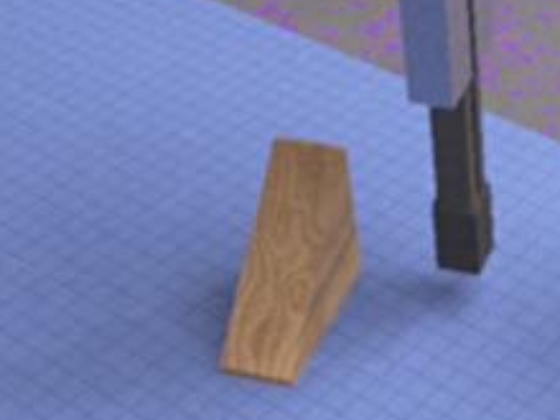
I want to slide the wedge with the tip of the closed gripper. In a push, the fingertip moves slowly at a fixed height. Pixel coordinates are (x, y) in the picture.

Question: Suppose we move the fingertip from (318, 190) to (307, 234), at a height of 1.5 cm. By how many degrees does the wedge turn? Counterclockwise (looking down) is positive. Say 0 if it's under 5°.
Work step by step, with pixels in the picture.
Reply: In the picture, it goes mostly down.
The center of mass is at (298, 261).
The push's line passes through the center of mass.
Pushing down, through the center of mass, slides it with almost no turn.
Answer: 0
